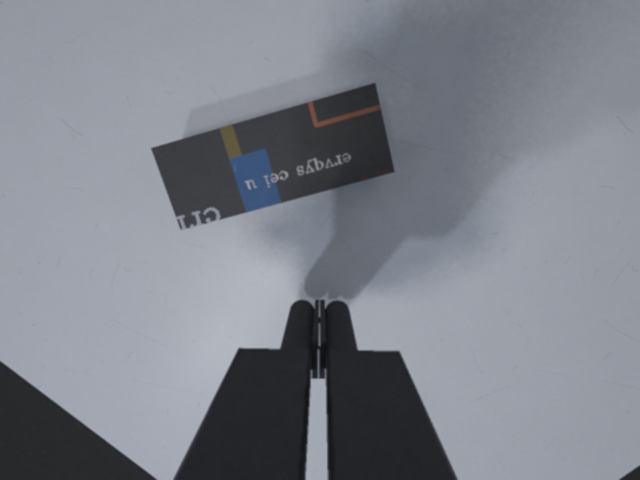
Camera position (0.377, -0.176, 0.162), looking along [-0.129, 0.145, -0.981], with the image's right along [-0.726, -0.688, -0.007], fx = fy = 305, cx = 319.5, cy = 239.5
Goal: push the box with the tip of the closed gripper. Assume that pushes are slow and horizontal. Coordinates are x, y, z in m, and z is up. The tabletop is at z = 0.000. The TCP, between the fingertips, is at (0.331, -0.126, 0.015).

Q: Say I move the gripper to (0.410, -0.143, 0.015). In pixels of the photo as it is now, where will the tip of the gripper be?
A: (223, 181)

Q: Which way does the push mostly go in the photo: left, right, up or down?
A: up

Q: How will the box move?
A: It slides, and turns clockwise by about 25° (seen from above).

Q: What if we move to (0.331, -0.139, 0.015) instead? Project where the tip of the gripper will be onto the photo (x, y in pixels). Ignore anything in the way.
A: (337, 296)

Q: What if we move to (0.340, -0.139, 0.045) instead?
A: (325, 310)
